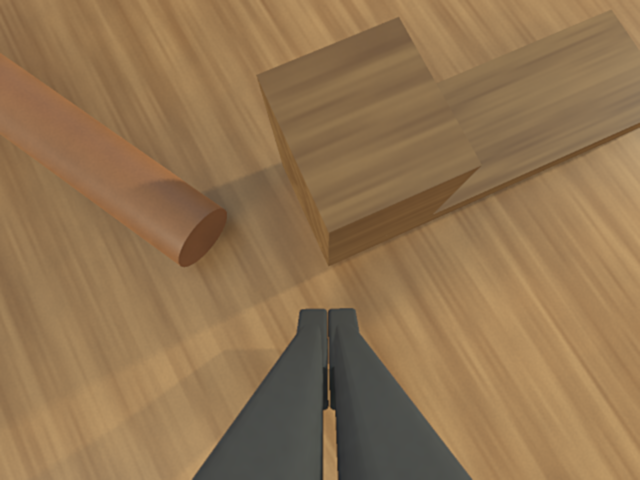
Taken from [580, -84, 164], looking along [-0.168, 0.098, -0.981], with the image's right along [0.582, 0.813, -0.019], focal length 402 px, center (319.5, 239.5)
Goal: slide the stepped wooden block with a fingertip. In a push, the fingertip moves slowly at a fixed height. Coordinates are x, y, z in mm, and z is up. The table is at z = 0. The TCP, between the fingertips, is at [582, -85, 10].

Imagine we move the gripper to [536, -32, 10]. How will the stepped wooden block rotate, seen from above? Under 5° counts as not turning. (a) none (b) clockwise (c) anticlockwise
b

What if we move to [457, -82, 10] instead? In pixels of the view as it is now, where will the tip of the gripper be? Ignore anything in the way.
[162, 79]
